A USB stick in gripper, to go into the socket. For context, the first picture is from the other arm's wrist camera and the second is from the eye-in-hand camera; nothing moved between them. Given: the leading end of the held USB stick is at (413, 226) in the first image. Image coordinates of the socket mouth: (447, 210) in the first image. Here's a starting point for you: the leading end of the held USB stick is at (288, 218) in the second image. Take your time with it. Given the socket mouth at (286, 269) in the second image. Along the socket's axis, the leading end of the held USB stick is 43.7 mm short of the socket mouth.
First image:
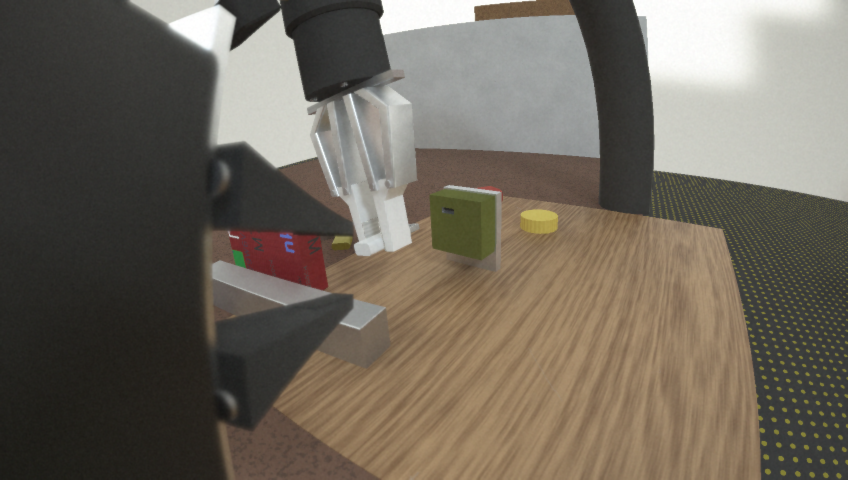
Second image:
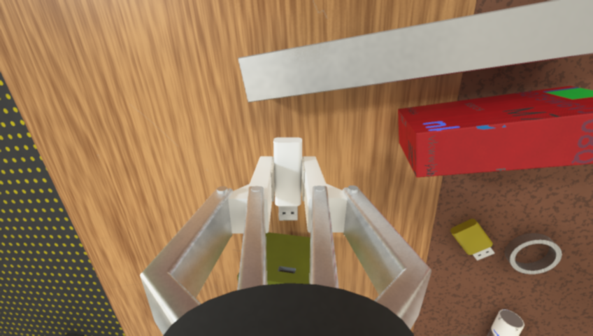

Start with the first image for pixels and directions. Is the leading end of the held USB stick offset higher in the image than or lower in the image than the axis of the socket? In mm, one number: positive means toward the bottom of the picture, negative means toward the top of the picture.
0

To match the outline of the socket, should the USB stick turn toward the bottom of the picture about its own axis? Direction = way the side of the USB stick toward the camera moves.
yes

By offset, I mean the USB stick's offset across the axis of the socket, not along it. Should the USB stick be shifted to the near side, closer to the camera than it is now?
Yes
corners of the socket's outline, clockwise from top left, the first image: (441, 207), (453, 209), (453, 214), (441, 212)
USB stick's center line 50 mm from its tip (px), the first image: (365, 248)
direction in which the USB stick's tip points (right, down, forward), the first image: [0.62, -0.31, 0.72]
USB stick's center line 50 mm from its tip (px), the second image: (287, 145)
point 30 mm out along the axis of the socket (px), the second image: (286, 236)
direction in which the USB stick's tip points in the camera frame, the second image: [-0.01, 0.91, 0.42]
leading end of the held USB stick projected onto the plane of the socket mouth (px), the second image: (288, 269)
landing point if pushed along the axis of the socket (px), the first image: (446, 211)
